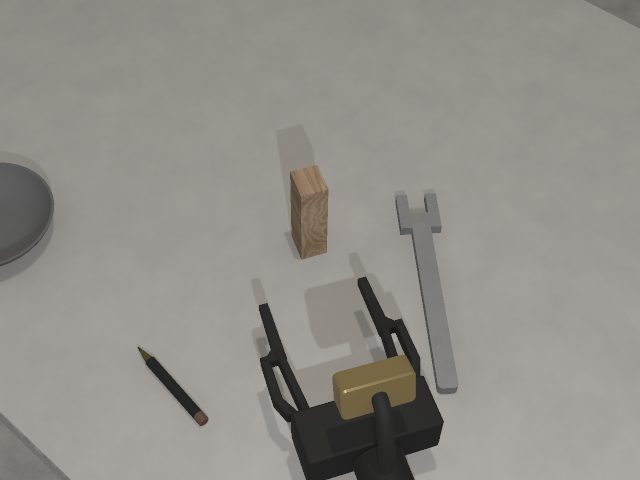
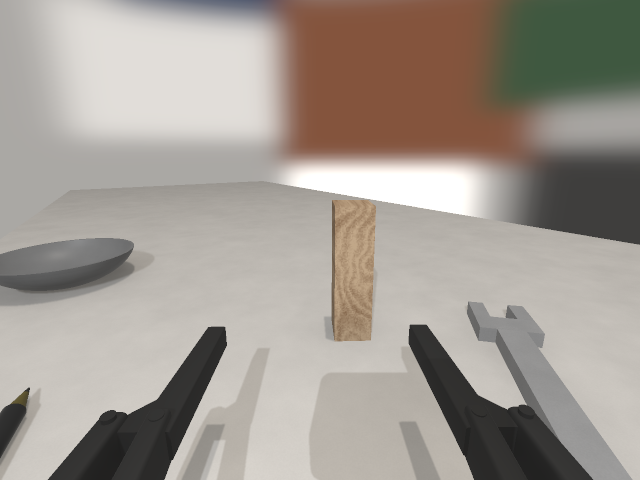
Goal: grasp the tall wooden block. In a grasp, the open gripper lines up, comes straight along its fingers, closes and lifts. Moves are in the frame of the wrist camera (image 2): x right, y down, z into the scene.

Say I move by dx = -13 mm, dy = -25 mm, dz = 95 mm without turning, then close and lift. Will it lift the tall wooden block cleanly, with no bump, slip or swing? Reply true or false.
false

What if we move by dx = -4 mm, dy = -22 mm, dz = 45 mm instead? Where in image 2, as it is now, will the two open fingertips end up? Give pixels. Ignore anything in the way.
(239, 280) and (382, 279)

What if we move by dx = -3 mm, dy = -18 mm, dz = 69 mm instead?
(250, 282) and (378, 280)

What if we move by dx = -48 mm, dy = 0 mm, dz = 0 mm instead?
(129, 336) and (312, 334)

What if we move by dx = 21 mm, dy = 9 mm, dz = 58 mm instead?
(282, 323) and (416, 322)

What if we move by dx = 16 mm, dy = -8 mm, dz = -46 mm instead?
(234, 352) and (489, 349)

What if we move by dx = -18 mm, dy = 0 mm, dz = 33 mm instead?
(212, 320) and (364, 318)

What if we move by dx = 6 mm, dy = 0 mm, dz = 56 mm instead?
(258, 311) and (394, 310)

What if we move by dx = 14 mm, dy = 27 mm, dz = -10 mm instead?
(251, 400) and (444, 397)
